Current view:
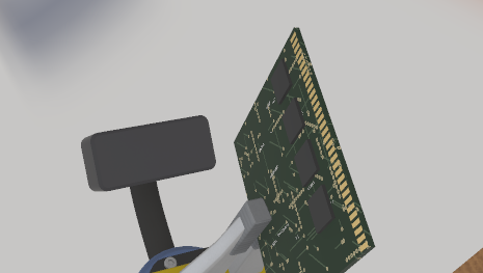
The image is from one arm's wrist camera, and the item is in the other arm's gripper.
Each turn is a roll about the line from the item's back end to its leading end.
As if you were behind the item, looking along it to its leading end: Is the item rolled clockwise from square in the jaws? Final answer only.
no

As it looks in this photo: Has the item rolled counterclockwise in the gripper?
no
